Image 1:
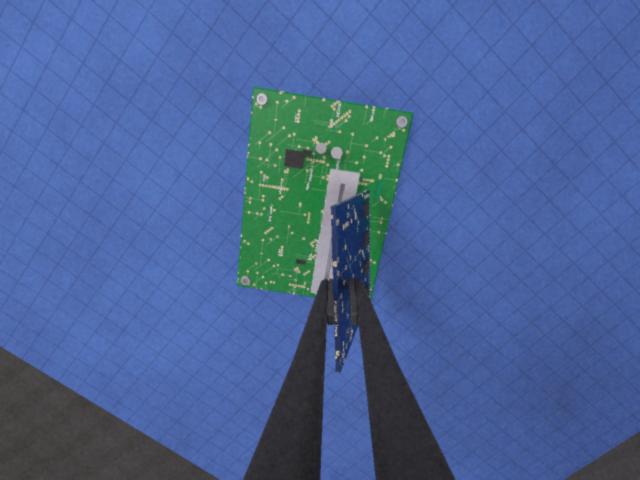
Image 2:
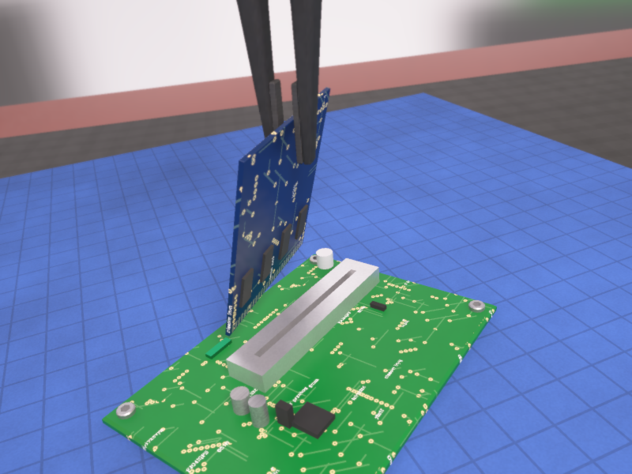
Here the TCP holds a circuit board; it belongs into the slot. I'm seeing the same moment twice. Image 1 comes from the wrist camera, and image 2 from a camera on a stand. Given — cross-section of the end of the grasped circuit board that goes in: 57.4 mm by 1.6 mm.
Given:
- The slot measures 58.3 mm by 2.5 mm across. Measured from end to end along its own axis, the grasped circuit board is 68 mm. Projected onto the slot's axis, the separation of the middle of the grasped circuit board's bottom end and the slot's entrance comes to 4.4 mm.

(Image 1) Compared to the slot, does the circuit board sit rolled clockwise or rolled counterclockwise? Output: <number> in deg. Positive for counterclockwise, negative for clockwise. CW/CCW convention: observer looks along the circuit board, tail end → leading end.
12
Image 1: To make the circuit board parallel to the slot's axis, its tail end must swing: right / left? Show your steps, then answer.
Leading end at (368, 244)
50 mm back along its center line: (348, 275)
If it were straight, that would be at (387, 286)
The difference has a component of 35.5 px left
At about 2.68 px/mm, that's 35.5 / 2.68 = 13.2 mm
Its tail end leans asin(13.2 / 50) = 15° that way, so its leading end points right
So: Right
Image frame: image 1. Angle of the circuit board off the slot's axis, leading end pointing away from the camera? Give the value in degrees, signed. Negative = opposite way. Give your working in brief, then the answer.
Leading end at (368, 244)
50 mm back along its center line: (348, 275)
If it were straight, that would be at (387, 286)
The difference has a component of 17.2 px towards the camera
At about 2.42 px/mm, that's 17.2 / 2.42 = 7.1 mm
Its tail end leans asin(7.1 / 50) = 8° that way, so its leading end points away from the camera
So: 8
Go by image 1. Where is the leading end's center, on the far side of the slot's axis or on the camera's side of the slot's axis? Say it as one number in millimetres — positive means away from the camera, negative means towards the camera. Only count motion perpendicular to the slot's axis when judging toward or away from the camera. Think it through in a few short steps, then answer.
Image 1: leading end at (368, 244), slot at (333, 236)
Image 2: leading end at (267, 284), slot at (310, 308)
Let g be the gap along the axis, d the offset away from image 1's camera, and s the offset to the right in image 1
s ≈ 17.1 mm
In image 1 it looks 5.8 mm out along the axis: 0.29 g + 0.94 d - 0.17 s = 5.8
In image 2 it looks 10.5 mm out along the axis: 0.82 g + 0.56 d + 0.14 s = 10.5
Solving: g = 4.5 mm, d = 7.9 mm
So: 7.9
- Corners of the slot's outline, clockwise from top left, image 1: (340, 183), (345, 184), (327, 284), (323, 284)
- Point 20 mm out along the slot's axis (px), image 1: (334, 248)
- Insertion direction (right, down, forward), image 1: [0.02, -0.28, 0.96]
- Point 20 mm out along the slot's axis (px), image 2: (304, 260)
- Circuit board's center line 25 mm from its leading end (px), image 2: (275, 232)
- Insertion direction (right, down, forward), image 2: [0.09, 0.88, 0.47]
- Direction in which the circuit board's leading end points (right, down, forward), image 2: [-0.15, 0.77, 0.62]
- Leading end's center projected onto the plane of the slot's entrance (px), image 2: (269, 294)
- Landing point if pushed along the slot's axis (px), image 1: (367, 241)
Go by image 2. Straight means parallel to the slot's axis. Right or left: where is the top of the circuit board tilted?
right
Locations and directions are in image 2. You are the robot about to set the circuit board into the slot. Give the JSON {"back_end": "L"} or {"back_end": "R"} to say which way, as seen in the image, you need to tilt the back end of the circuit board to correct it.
{"back_end": "L"}
